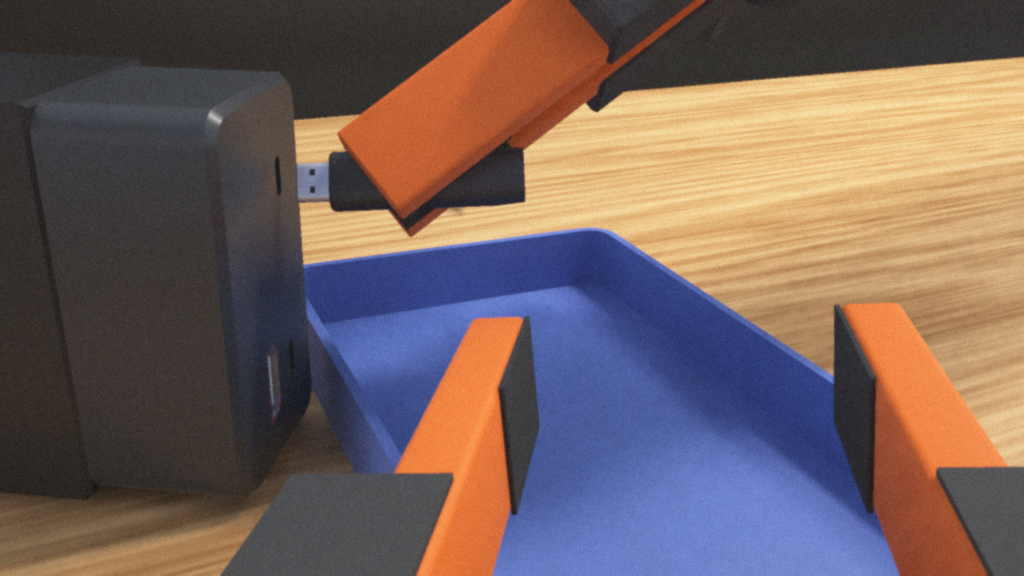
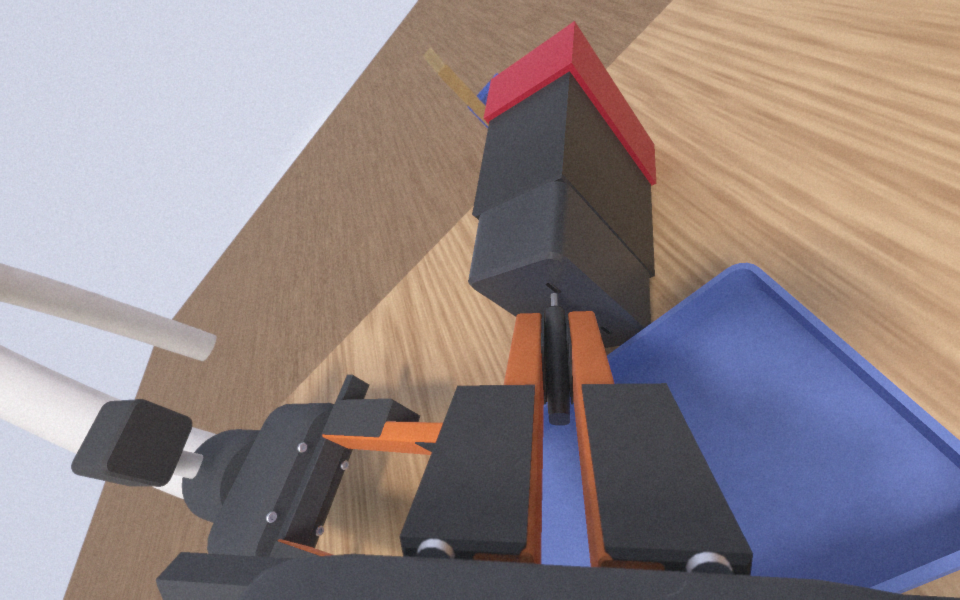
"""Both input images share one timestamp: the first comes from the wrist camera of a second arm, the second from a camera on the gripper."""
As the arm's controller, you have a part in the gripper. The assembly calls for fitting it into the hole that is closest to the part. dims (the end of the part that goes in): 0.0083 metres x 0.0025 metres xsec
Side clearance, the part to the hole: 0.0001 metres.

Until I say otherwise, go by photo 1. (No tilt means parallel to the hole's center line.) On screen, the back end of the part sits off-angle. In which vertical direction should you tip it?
Down

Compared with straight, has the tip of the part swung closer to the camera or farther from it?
closer

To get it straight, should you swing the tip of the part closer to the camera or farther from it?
farther

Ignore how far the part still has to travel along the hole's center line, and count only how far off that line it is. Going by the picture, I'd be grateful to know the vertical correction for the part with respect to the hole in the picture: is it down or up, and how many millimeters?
Up, 1.2 mm

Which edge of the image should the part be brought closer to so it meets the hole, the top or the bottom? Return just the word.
top
